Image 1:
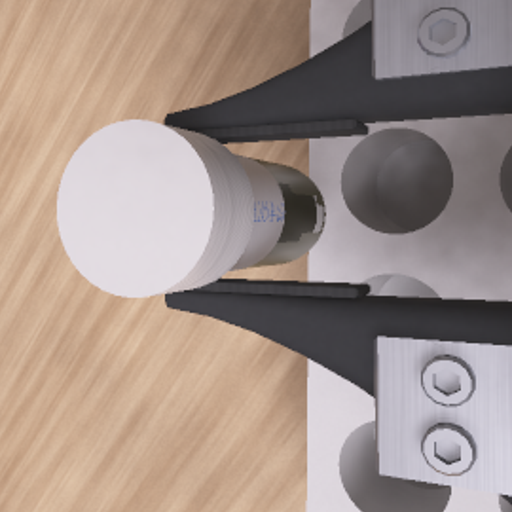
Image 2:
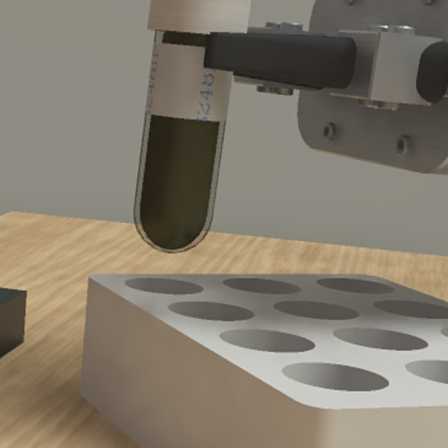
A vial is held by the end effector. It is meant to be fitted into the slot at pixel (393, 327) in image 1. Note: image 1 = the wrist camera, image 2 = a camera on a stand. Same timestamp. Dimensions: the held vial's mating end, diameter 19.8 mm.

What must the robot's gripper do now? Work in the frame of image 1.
Tilt the vial's back end 2.4 degrees further from the camera, pivoting on its leading end. Move the vial 26.5 mm toward the bottom of the picture and 11.7 mm nearer to the camera. Then guide it straight in.
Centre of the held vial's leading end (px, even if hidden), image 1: (288, 214)
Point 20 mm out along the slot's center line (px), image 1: (368, 338)
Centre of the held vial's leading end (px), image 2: (168, 252)
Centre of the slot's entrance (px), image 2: (267, 340)
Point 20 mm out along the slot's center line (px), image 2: (276, 258)
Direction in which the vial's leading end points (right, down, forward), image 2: [-0.10, 0.97, 0.21]
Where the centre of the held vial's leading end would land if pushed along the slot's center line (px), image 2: (162, 318)
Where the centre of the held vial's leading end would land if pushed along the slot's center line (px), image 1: (314, 215)

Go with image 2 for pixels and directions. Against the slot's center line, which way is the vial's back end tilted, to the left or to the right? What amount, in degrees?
Right, 2.1 degrees

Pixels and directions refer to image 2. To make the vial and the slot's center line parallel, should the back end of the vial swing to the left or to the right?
Left
